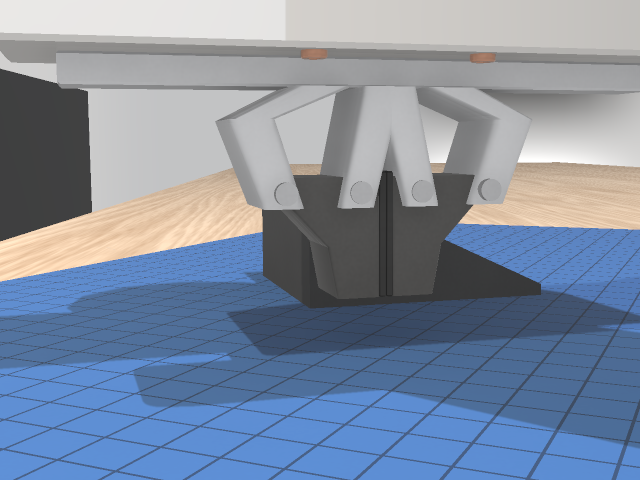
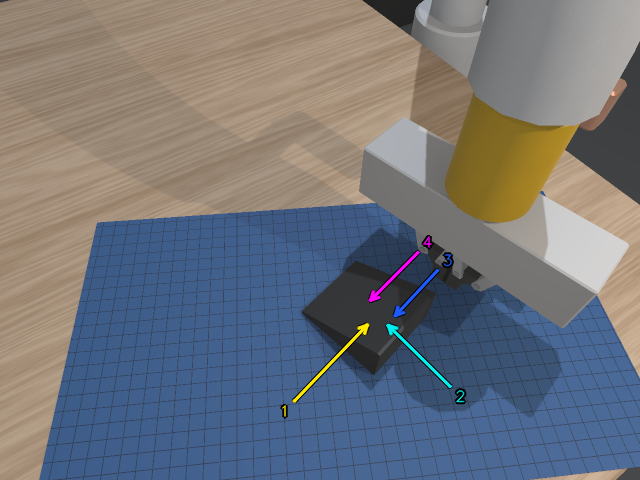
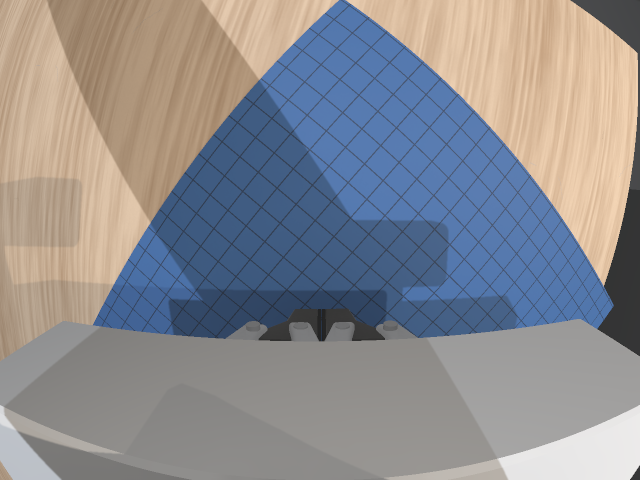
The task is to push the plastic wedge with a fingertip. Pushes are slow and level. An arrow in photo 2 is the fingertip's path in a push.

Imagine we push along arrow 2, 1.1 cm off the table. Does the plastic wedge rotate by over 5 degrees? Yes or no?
No
